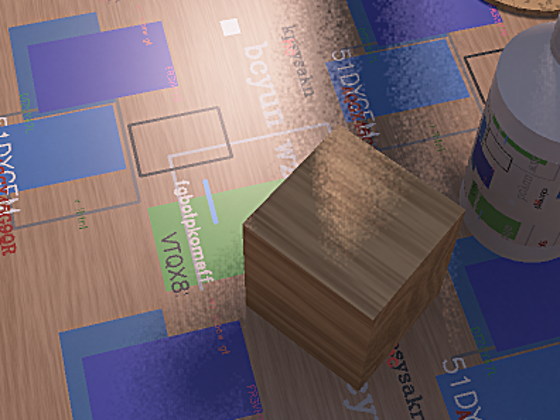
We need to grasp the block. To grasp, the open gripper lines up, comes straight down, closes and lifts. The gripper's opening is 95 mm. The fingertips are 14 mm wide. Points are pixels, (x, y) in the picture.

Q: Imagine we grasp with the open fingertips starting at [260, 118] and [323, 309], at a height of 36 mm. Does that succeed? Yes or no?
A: No
